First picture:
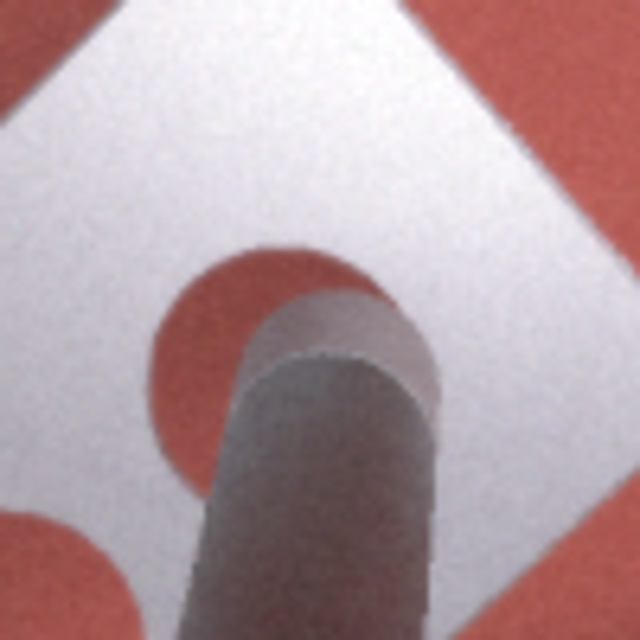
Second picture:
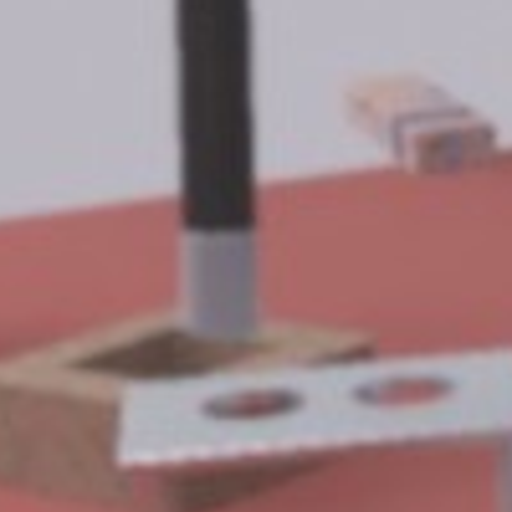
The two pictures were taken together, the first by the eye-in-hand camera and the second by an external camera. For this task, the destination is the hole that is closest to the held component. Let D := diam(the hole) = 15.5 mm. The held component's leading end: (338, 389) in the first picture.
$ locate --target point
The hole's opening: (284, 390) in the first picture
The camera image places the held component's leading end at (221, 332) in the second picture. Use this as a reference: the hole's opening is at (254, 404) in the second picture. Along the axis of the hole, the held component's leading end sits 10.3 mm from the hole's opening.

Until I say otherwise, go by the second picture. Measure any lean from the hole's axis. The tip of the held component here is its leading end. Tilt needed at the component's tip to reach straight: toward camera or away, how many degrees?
Away, 4°
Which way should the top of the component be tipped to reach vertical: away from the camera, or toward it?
toward
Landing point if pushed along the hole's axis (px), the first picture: (347, 358)
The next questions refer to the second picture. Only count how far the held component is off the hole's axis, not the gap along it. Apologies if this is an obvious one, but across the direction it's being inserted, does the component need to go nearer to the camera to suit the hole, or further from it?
nearer
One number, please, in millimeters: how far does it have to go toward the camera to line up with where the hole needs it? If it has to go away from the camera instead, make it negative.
+1.1 mm
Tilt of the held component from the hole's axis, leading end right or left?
Left
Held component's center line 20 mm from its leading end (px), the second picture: (218, 190)
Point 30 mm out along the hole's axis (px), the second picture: (238, 194)
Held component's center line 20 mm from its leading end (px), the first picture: (323, 491)
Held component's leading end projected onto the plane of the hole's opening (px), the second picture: (227, 404)
